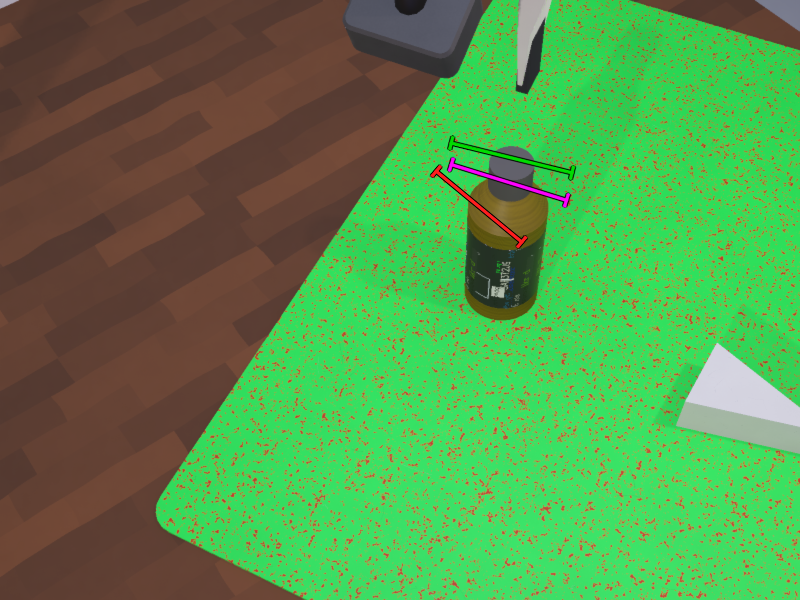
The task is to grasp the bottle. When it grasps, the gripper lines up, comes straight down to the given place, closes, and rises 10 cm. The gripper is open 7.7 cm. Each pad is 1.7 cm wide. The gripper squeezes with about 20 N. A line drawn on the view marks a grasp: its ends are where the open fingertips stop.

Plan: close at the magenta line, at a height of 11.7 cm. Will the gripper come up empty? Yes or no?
No
